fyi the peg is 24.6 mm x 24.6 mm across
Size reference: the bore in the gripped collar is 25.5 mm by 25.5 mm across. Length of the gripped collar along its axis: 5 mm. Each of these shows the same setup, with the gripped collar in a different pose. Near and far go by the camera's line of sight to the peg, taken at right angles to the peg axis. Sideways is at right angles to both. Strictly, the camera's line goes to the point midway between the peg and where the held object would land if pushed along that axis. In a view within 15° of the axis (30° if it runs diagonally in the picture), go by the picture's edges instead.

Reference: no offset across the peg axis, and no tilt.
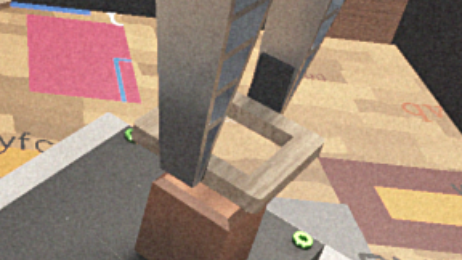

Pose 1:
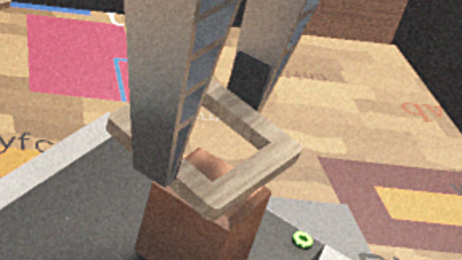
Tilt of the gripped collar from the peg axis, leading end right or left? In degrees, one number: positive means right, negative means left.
-3

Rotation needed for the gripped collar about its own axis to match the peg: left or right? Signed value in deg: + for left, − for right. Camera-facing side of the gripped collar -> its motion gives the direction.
-6

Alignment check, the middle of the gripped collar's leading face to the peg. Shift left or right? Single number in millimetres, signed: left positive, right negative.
-6.4

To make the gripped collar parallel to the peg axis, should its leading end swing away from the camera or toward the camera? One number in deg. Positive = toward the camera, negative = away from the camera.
7

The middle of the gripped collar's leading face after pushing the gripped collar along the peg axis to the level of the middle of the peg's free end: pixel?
[190, 176]

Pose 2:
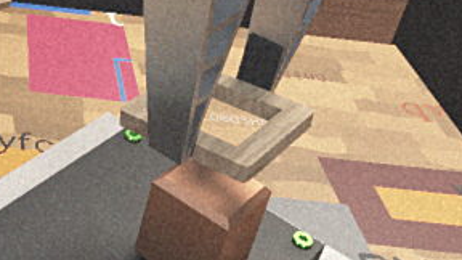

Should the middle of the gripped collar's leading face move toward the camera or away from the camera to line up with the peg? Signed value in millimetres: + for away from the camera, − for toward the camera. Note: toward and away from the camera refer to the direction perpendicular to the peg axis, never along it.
-1.9

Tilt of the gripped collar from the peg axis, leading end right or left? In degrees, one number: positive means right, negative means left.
7

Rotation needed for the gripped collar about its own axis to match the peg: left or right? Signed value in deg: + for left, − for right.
0

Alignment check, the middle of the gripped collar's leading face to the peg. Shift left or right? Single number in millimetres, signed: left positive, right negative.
-4.2

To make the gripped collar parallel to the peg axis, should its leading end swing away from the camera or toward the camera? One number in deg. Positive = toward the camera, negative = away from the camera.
-3

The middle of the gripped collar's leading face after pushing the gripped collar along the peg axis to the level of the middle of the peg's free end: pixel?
[200, 172]

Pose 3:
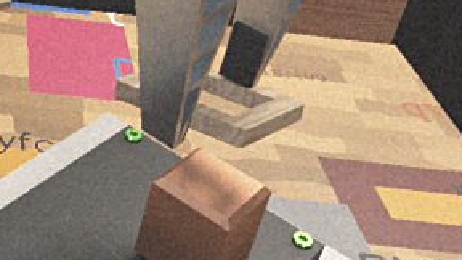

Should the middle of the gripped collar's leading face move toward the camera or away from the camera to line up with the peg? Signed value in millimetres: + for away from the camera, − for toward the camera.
-3.2

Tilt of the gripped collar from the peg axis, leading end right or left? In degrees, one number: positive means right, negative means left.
4

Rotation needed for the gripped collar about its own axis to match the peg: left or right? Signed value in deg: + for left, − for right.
0

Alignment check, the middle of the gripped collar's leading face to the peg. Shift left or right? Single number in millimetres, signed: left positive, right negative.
-7.4

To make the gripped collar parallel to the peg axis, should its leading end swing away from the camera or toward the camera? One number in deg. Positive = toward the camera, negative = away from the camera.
-15

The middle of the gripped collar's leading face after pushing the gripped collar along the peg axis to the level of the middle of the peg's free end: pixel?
[190, 166]

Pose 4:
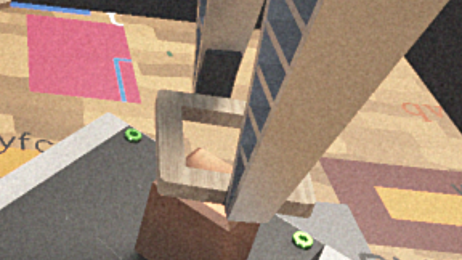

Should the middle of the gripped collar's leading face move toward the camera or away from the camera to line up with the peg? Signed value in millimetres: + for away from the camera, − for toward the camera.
3.1

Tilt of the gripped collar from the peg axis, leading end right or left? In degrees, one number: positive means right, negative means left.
1

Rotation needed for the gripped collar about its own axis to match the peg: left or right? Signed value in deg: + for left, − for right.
36

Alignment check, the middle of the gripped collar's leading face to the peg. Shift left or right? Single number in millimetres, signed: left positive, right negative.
1.2

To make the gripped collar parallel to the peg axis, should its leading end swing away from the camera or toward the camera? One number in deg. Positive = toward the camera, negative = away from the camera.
4

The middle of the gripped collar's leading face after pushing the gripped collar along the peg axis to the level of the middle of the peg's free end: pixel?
[216, 189]

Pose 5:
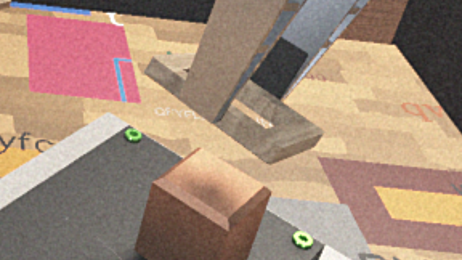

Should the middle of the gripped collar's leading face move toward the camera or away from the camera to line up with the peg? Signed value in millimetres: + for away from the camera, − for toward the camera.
4.3

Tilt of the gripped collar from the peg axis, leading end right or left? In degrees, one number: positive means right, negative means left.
-14

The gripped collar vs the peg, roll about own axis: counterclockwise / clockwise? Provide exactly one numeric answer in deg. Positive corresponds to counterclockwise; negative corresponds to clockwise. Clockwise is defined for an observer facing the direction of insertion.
0

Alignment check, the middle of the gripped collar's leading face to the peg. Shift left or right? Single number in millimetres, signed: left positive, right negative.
-1.4

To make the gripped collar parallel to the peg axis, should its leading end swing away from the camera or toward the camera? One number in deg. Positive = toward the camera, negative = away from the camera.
-17

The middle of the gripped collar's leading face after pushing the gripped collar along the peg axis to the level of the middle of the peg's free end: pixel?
[206, 188]

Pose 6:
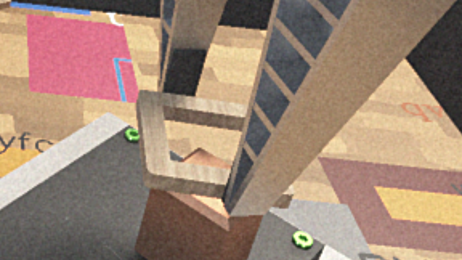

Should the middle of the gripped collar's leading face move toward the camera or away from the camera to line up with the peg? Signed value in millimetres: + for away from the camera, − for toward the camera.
-2.9

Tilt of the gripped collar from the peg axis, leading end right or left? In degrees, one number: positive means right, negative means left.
0

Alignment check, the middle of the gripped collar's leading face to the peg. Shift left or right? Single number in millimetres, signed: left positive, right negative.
-4.2

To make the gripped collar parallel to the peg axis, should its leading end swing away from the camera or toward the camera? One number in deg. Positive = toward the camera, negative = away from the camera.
0

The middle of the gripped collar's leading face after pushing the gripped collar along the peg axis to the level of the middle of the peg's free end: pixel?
[201, 170]

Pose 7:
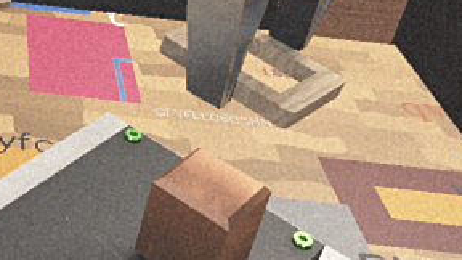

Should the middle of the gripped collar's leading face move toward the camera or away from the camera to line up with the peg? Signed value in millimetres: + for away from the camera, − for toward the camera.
-8.8

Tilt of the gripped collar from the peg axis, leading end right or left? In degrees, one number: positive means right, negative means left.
-7

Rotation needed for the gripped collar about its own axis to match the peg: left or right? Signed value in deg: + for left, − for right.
0

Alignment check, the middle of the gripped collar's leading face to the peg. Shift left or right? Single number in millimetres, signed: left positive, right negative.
0.3

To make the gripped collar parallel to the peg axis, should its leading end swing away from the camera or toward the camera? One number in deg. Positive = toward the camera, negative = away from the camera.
-7

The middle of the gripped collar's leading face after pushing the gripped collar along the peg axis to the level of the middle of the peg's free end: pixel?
[220, 164]
